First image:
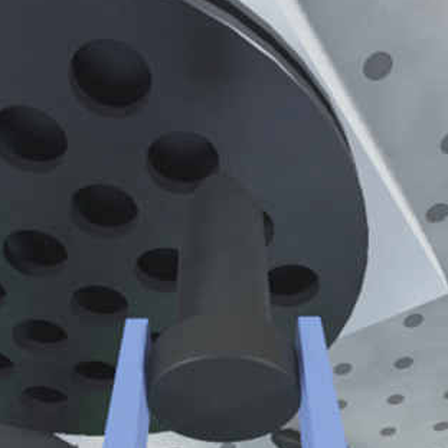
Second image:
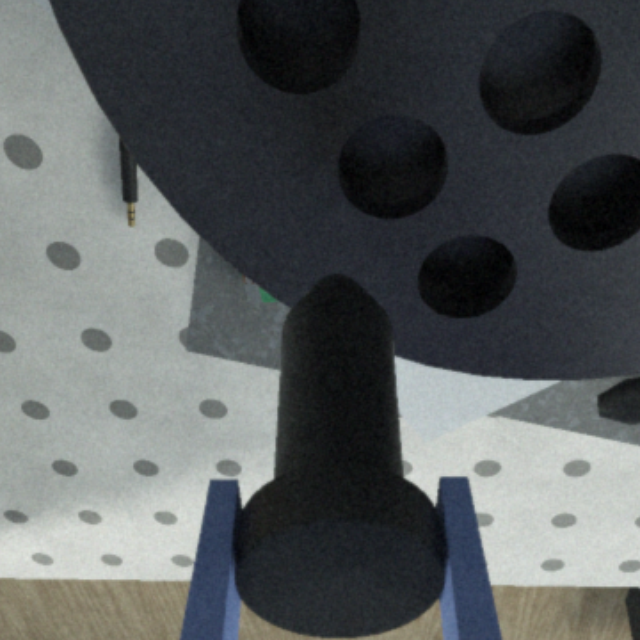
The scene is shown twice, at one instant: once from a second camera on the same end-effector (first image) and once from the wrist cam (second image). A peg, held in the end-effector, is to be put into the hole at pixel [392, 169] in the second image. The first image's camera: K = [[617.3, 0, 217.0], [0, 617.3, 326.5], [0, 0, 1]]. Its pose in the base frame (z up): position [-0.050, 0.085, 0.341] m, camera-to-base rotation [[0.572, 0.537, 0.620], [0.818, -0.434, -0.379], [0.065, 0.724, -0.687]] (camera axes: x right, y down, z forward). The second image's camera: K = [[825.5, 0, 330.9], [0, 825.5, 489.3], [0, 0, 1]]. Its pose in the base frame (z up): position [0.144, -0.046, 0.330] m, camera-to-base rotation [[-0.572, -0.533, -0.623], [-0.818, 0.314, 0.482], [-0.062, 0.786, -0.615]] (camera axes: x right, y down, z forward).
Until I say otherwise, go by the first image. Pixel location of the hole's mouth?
(182, 164)

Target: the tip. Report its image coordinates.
(221, 187)

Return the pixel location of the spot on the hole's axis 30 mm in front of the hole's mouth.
(179, 216)

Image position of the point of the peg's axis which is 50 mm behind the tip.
(222, 304)

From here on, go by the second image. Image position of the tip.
(336, 294)

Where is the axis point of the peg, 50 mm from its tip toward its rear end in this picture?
(338, 451)

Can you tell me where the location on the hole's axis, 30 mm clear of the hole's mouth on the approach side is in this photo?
(399, 237)

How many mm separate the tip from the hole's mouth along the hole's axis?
32.5 mm

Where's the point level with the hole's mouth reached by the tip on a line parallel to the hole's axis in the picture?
(336, 218)

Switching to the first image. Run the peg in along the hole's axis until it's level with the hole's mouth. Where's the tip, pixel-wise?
(221, 131)

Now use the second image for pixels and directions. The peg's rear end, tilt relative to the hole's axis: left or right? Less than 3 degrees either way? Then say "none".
none

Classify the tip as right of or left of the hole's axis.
Left

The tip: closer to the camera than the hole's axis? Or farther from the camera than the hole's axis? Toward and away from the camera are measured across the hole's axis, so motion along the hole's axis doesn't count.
Farther

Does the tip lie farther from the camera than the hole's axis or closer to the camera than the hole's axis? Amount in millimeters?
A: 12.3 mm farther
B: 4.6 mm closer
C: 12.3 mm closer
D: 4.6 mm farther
A

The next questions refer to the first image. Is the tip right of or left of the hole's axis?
Right

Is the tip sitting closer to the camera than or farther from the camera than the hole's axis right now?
Closer

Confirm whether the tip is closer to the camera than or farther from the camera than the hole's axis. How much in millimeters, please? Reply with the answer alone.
Closer, 14.0 mm
